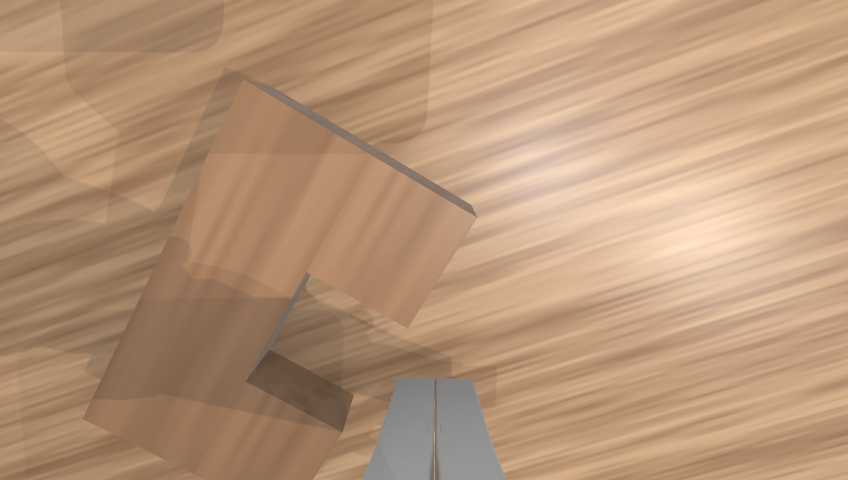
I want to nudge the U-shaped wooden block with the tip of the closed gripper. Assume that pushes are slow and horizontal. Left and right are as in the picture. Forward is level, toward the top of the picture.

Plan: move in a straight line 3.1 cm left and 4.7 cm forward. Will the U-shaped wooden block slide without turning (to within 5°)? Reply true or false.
false
